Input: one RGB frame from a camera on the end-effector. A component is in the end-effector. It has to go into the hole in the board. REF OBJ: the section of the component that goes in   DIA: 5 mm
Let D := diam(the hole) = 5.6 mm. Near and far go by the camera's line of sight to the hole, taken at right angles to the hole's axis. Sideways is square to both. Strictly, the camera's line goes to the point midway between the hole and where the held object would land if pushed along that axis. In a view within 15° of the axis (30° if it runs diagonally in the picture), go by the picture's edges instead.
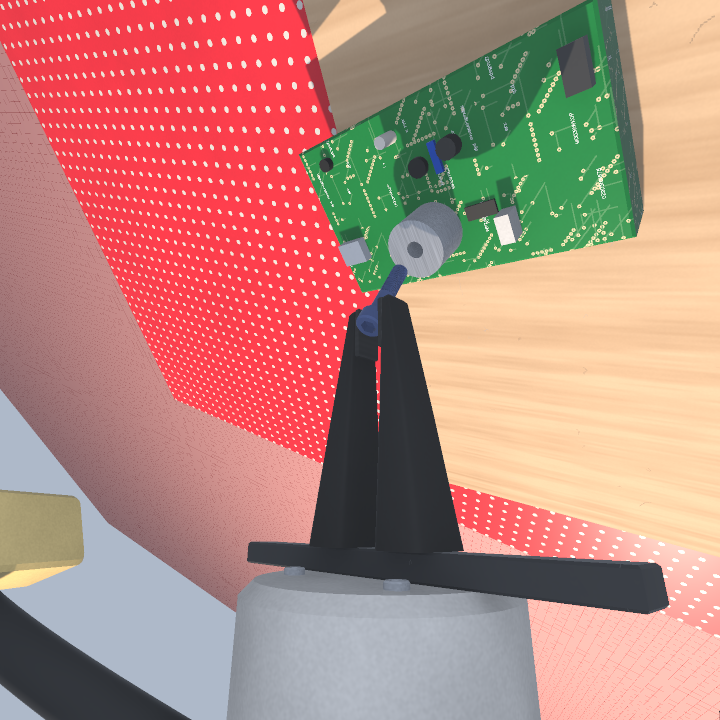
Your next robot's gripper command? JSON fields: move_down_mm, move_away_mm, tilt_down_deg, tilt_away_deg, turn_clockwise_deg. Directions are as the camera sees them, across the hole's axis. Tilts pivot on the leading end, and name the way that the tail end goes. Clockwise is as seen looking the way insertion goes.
{"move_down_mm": -1.5, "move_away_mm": -1.6, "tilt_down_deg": -10, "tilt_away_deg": -1, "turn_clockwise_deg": 0}
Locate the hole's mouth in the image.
[415, 250]
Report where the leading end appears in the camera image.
[400, 270]
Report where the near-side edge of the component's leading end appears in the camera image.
[405, 266]
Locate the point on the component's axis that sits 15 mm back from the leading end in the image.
[383, 300]
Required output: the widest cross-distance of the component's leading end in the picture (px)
16
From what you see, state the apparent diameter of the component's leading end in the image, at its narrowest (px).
12
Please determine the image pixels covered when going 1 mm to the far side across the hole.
2.7
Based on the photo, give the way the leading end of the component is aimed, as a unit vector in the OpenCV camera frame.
[0.38, -0.70, 0.61]
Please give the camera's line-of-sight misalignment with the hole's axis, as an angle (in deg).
35
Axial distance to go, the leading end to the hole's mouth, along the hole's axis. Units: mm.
10.5 mm
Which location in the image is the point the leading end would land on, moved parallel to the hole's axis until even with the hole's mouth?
[415, 256]
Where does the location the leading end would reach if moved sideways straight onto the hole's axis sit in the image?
[400, 264]
